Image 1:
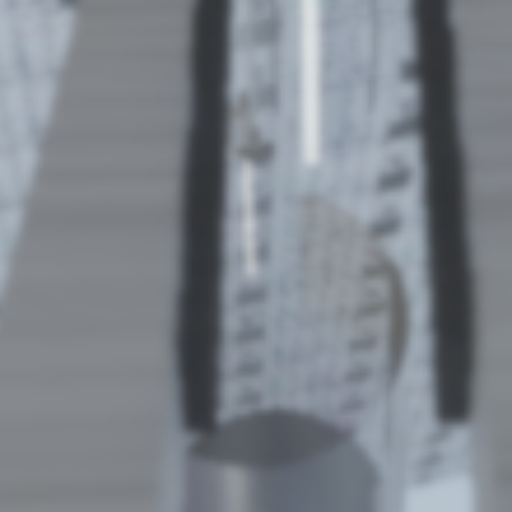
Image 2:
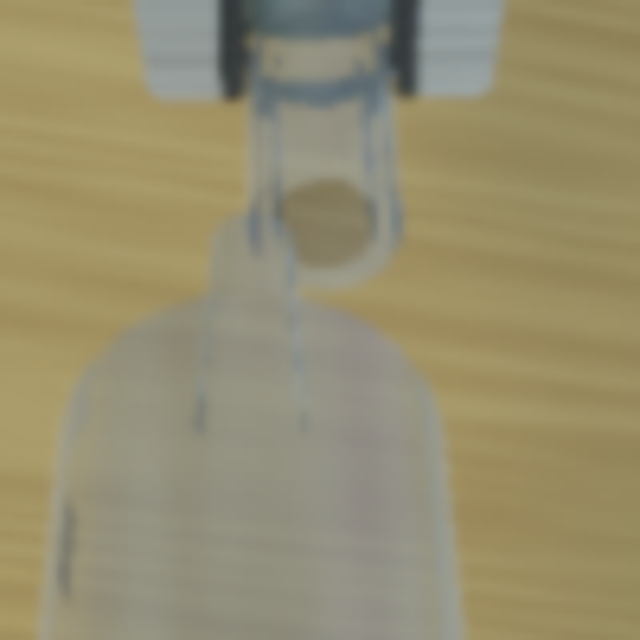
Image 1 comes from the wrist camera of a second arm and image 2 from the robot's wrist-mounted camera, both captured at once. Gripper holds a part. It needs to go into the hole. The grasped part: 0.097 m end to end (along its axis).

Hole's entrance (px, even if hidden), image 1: (324, 95)
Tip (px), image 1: (253, 126)
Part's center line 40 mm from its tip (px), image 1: (268, 467)
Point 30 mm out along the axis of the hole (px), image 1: (327, 368)
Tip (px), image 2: (251, 245)
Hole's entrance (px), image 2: (325, 224)
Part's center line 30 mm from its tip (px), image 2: (252, 564)
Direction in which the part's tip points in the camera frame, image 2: [-0.06, -0.55, 0.83]
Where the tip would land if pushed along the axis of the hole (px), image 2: (251, 222)
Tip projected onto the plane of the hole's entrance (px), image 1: (251, 99)
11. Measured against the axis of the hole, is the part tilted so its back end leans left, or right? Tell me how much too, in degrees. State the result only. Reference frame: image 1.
0°
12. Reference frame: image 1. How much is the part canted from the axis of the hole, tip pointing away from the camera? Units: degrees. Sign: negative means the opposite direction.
0
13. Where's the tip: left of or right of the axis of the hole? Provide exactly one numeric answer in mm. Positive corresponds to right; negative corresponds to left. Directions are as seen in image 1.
-4.3
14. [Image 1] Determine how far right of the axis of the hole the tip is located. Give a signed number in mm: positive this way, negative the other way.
-4.3
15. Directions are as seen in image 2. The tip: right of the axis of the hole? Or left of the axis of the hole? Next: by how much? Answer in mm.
Left, 4.3 mm
